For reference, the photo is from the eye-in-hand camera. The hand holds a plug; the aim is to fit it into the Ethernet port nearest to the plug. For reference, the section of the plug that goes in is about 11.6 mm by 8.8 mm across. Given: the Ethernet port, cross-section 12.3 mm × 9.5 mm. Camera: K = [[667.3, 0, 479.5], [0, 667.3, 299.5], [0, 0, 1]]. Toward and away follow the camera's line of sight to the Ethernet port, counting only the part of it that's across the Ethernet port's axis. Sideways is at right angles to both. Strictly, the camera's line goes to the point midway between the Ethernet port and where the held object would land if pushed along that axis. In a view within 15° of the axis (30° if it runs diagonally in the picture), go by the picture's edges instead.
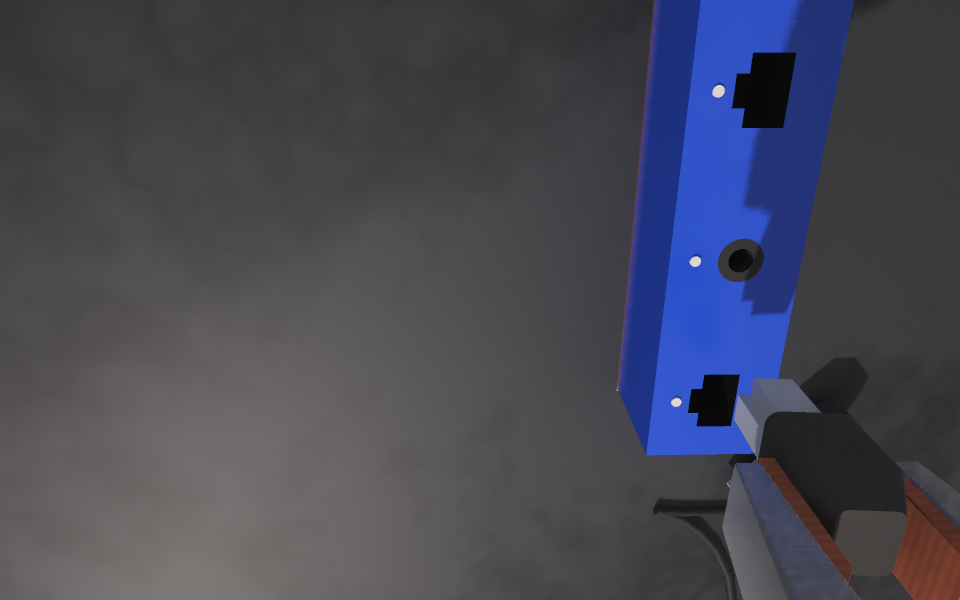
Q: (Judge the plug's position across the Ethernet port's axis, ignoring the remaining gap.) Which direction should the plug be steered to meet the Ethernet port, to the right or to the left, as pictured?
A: It should be steered to the left.
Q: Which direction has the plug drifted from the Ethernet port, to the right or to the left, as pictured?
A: It has drifted to the right.
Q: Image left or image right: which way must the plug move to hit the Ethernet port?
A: Image left
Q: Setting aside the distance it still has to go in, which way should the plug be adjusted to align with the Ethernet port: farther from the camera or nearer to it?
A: Farther
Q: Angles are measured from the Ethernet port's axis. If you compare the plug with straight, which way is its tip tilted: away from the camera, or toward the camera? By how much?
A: Away from the camera, 5 degrees
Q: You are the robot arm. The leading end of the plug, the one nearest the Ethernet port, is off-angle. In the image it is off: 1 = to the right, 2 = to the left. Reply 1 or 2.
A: 1
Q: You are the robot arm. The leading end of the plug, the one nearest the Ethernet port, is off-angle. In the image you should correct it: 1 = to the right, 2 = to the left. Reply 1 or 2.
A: 2
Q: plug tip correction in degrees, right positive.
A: -2
